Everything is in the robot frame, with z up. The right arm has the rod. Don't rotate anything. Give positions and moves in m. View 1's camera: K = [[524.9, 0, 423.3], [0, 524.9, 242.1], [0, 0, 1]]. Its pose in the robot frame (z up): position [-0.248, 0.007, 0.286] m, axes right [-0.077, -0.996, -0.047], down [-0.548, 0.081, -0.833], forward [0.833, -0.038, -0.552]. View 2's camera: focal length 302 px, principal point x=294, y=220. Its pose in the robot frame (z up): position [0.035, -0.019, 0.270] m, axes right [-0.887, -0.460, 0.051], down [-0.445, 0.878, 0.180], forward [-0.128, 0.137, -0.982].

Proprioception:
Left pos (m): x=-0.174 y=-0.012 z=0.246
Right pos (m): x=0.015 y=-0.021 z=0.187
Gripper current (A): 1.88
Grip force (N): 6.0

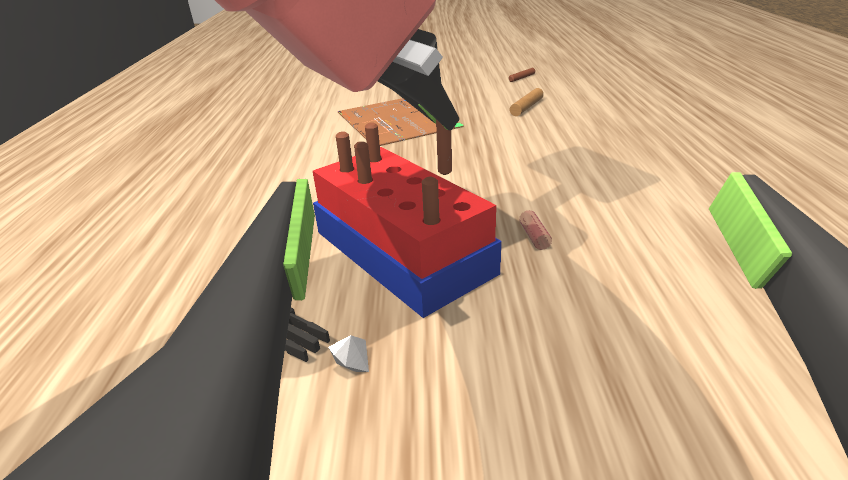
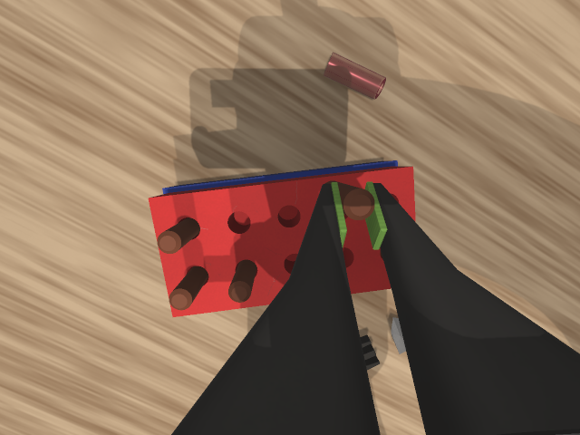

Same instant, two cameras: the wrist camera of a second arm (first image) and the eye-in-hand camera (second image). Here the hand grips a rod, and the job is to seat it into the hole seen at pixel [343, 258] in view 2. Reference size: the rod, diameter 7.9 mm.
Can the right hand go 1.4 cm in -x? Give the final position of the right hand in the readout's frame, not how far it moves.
x=0.001 y=-0.021 z=0.187
